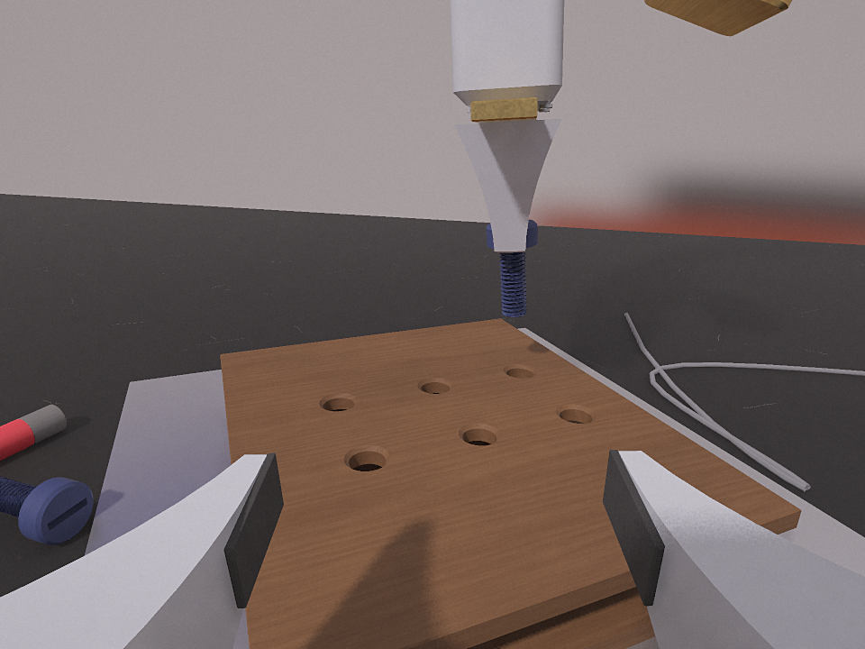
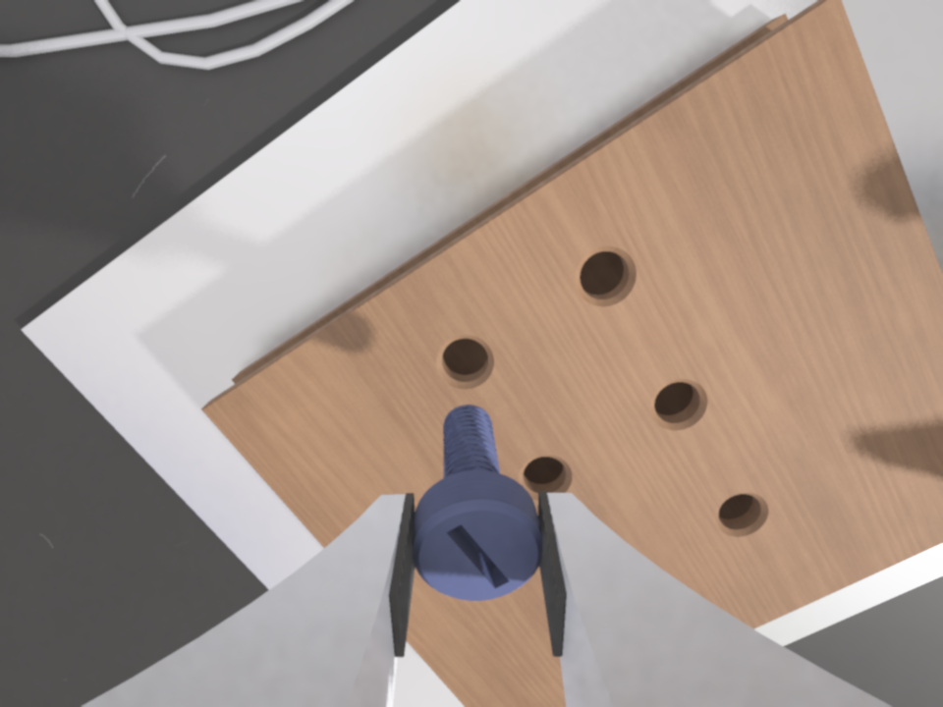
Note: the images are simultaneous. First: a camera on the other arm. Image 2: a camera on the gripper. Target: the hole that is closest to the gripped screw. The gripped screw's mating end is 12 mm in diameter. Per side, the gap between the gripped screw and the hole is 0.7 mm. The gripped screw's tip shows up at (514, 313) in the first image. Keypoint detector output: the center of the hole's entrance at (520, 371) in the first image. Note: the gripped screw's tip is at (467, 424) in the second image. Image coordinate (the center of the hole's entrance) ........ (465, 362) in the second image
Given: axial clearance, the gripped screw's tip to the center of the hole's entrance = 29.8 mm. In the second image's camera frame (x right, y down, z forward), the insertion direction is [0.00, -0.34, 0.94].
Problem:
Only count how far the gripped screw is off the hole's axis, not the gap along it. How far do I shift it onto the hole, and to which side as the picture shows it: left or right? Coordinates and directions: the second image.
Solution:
0.6 mm to the left
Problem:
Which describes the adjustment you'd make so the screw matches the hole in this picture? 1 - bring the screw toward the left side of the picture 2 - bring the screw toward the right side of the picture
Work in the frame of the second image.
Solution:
1
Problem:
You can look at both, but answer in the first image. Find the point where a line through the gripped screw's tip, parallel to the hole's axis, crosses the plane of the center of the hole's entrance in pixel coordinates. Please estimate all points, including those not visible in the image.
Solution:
(510, 370)
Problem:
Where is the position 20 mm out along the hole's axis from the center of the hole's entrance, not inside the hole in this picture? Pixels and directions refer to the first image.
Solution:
(523, 333)
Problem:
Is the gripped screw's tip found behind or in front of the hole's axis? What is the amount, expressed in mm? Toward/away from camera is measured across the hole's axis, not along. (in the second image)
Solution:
Behind, 4.9 mm
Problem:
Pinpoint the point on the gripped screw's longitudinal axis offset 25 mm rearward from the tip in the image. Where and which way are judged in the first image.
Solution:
(512, 262)
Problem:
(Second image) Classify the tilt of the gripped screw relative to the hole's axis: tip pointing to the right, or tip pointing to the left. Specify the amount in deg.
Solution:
Left, 2°
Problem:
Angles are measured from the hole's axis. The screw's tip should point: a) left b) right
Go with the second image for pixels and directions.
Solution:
b
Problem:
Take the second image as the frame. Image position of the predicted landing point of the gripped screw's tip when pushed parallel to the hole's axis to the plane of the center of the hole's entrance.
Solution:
(467, 378)
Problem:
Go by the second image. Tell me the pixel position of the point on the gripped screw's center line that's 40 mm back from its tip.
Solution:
(477, 545)
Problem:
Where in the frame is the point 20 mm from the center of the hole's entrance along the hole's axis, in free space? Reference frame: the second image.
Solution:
(464, 390)
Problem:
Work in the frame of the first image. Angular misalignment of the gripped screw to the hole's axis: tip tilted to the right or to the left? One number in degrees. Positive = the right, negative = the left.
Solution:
5
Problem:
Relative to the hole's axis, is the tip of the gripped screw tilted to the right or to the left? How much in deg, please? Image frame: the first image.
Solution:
Right, 5°
